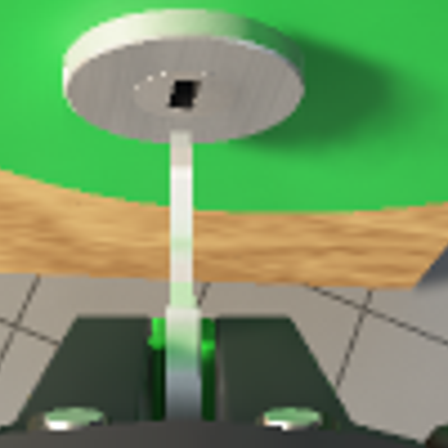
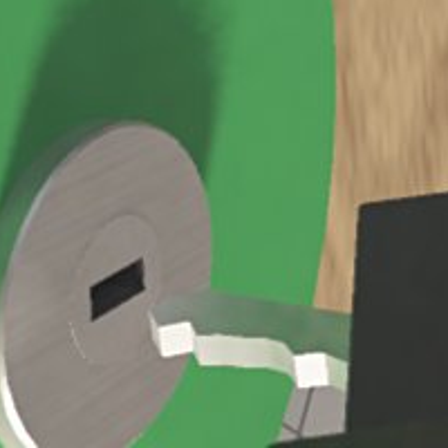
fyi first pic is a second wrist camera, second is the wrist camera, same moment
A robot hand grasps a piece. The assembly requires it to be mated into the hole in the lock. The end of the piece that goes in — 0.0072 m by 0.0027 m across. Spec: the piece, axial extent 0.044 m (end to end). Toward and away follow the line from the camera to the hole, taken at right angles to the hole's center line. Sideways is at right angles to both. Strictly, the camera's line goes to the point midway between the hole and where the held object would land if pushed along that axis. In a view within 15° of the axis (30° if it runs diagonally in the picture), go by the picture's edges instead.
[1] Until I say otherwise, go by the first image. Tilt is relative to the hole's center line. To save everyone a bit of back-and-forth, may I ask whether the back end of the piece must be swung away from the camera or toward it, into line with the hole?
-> Away

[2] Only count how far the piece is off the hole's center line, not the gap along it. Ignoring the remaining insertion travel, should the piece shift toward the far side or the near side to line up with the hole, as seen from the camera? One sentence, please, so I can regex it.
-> It should shift toward the far side.

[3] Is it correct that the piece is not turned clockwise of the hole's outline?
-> Yes

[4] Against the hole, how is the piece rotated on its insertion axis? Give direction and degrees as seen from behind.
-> Anticlockwise 7°
